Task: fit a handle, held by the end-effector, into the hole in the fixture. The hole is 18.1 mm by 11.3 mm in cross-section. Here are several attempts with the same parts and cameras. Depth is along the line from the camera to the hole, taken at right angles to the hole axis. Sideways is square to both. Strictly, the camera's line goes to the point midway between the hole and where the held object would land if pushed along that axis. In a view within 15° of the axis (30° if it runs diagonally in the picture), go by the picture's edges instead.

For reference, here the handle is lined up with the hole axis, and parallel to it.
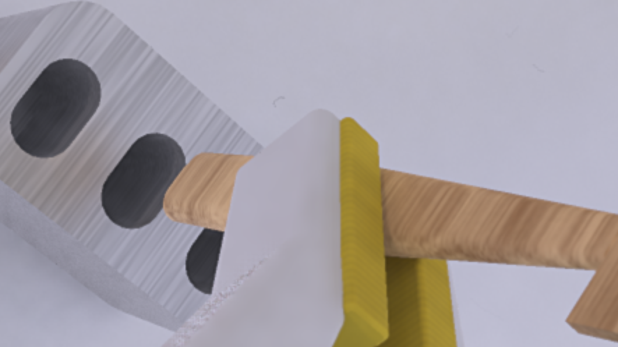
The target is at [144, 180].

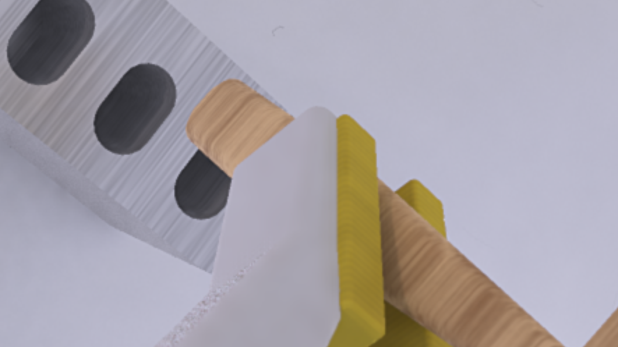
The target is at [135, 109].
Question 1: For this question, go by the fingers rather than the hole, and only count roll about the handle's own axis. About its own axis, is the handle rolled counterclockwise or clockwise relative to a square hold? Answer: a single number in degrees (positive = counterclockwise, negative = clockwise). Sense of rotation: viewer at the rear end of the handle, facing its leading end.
-1
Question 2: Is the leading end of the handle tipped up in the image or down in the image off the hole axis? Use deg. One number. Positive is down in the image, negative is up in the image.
-11
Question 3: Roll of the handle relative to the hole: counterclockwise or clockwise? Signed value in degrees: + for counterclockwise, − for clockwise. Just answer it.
0
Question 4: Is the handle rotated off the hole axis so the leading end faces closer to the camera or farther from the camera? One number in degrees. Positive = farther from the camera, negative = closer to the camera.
2
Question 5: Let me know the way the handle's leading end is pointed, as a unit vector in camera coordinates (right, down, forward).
[-0.39, -0.32, 0.86]

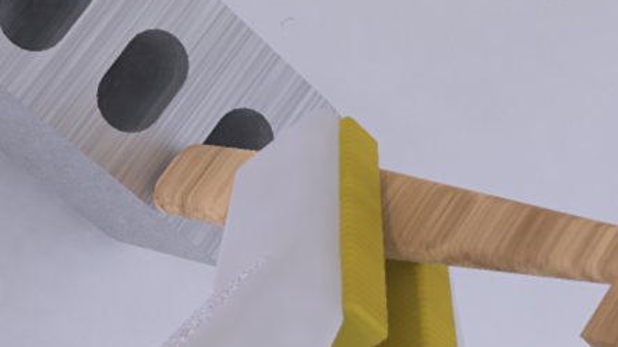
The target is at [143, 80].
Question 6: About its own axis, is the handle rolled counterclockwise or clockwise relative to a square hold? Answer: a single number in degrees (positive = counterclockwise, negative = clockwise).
0
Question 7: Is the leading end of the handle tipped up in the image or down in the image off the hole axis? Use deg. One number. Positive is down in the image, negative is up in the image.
-2
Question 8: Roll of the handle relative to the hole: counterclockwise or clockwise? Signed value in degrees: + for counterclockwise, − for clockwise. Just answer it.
0
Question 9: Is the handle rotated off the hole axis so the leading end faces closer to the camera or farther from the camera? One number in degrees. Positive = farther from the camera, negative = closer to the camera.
-2
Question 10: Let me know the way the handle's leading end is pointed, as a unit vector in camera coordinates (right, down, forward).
[-0.51, -0.10, 0.85]

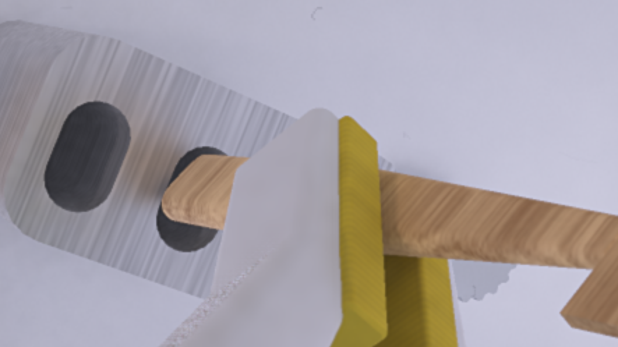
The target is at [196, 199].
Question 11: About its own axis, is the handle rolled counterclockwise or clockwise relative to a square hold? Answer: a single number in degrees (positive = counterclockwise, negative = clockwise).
-7
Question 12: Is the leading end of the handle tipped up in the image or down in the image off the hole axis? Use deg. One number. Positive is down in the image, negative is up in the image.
6
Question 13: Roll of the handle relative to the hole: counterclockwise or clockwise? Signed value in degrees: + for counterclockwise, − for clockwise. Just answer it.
-24
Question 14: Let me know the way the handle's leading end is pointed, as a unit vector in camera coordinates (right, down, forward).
[-0.48, -0.07, 0.87]

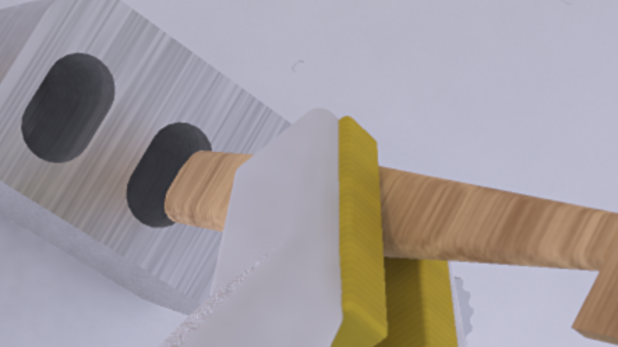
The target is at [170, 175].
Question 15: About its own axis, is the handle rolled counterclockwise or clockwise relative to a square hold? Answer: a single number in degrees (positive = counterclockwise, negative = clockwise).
6
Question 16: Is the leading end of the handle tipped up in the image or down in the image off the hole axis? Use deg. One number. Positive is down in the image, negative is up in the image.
0
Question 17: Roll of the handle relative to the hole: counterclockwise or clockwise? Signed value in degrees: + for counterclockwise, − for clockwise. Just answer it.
0
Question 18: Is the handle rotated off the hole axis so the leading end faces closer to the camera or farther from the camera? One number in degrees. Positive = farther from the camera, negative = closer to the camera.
0
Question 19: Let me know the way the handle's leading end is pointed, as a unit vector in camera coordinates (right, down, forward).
[-0.48, -0.07, 0.87]

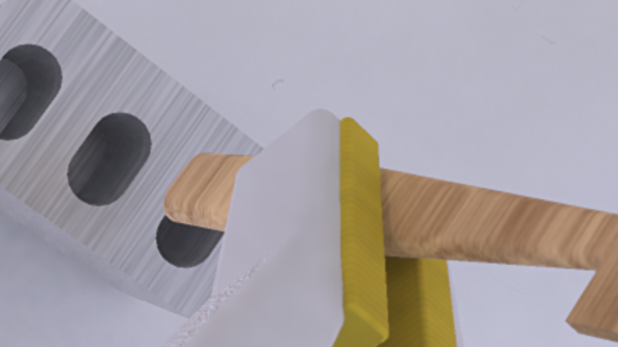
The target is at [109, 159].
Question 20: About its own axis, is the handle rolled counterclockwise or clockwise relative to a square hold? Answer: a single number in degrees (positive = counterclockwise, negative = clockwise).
0
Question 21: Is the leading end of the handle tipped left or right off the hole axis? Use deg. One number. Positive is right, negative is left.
-6
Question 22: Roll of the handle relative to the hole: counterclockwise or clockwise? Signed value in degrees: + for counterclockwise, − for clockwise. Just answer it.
-2
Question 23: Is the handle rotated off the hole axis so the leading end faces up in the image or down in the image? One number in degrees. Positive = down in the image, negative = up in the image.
-2
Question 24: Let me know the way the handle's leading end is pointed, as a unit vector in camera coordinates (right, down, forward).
[-0.48, -0.07, 0.87]
